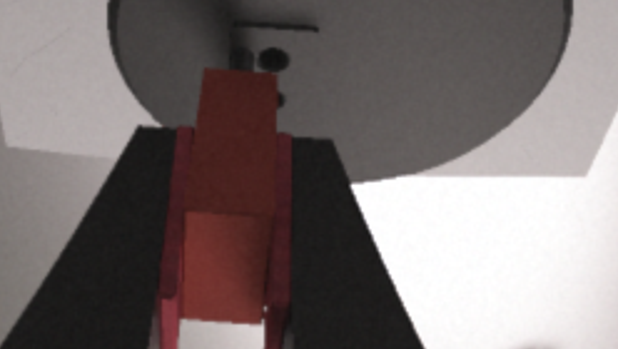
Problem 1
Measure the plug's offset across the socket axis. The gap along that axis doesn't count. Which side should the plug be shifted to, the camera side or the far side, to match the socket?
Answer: The far side, 0.8 mm.

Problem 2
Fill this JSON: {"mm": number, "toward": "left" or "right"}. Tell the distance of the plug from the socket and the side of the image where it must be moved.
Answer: {"mm": 4.0, "toward": "right"}

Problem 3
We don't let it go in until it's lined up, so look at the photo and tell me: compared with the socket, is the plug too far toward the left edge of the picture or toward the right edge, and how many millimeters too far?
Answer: Toward the left edge, 4.0 mm

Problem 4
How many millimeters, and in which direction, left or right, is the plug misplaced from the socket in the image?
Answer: 4.0 mm, left

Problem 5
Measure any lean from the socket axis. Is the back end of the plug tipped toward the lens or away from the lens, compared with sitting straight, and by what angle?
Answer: Toward the lens, 13°

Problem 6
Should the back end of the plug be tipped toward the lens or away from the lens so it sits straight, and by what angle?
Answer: Away from the lens, 13°

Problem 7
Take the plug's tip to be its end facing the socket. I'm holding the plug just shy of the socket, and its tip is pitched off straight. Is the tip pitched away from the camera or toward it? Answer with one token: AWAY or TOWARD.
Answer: AWAY
